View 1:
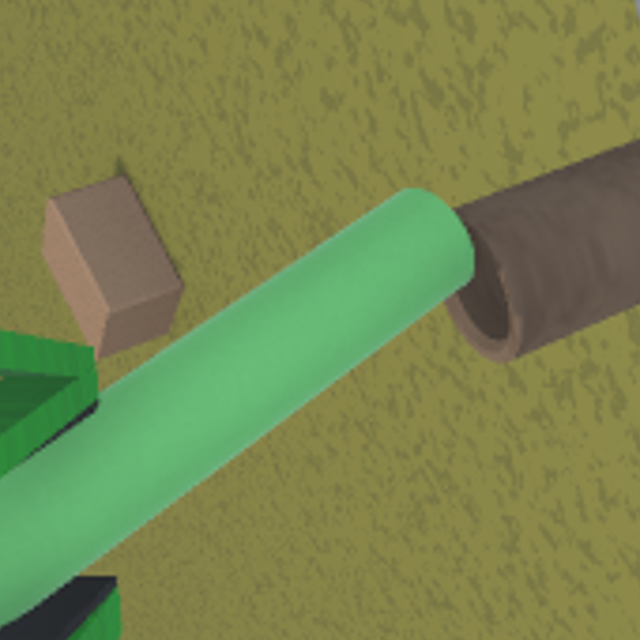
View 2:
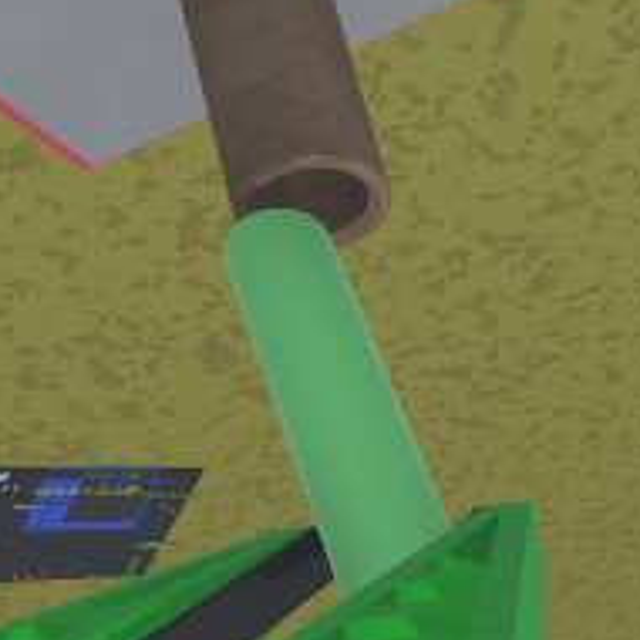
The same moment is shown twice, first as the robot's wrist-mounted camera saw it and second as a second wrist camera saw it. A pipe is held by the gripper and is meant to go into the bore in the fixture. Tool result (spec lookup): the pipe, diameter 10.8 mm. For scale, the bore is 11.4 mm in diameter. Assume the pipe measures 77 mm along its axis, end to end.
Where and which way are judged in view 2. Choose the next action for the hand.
Tilt the pipe's tail end 4° left and 15° to the far side, pivoting on its leading end. Move the pipe 4.6 mm right and 3.9 mm to the near side. Then slide it straight in.
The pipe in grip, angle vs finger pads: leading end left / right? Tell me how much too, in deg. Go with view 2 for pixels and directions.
Left, 23°
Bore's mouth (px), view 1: (472, 289)
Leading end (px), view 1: (433, 237)
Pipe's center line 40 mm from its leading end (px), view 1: (105, 470)
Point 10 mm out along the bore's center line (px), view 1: (384, 325)
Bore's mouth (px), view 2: (315, 209)
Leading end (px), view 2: (278, 250)
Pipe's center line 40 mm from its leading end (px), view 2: (381, 519)
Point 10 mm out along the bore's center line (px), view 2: (336, 286)
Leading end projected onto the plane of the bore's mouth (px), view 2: (275, 238)
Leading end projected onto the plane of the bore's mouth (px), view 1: (446, 232)
